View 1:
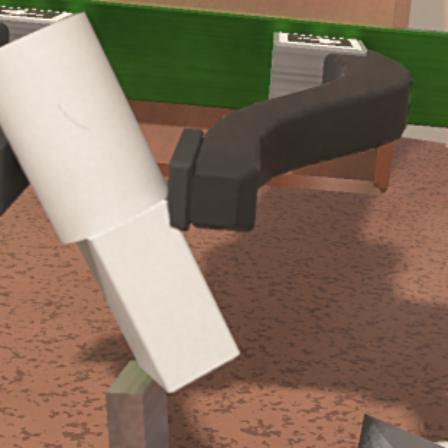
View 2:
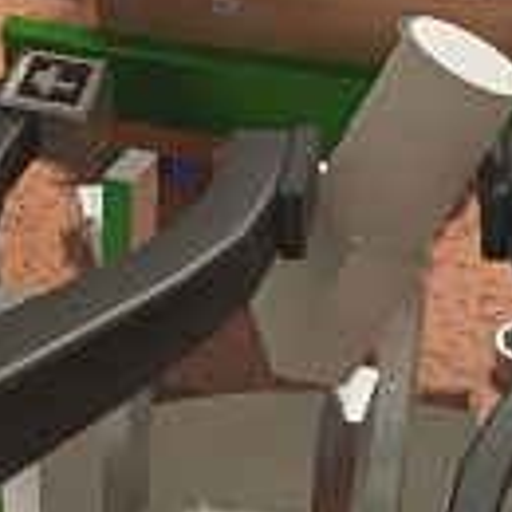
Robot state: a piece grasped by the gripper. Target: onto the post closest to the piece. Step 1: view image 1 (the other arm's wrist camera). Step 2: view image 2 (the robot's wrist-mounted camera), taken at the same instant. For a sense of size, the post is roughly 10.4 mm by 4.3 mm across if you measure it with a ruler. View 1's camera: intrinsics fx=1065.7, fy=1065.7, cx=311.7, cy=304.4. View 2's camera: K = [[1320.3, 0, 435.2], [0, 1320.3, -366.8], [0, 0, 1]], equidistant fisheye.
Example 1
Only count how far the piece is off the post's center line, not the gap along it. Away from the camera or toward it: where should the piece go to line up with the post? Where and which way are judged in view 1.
Away from it
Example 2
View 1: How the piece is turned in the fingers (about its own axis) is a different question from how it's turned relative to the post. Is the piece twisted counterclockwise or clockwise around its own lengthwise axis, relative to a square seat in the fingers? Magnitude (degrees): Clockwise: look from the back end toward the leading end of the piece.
Counterclockwise, 21°
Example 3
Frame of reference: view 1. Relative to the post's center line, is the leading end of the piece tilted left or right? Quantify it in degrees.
Right, 23°
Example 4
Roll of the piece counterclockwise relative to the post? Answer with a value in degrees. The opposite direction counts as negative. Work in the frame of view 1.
+30
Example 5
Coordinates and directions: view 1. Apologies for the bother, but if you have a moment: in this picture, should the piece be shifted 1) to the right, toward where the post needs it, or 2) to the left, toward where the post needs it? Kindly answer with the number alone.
2
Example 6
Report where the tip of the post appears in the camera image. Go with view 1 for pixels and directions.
[136, 376]
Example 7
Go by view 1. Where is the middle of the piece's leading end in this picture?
[189, 362]
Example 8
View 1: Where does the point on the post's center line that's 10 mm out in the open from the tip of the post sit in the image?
[131, 296]
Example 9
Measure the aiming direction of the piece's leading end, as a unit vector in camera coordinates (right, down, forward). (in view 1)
[0.39, 0.87, 0.29]
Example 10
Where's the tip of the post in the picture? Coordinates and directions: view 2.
[350, 392]
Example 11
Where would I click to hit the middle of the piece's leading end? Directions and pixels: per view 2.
[292, 338]
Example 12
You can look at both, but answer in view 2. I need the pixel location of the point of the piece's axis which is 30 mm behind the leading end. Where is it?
[424, 129]
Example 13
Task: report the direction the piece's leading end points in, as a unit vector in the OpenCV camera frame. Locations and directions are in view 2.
[-0.48, 0.88, 0.04]
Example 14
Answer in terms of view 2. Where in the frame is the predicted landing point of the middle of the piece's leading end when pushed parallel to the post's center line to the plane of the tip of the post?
[291, 363]
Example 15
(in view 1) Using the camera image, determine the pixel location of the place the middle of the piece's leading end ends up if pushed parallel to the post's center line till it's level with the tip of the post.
[190, 389]
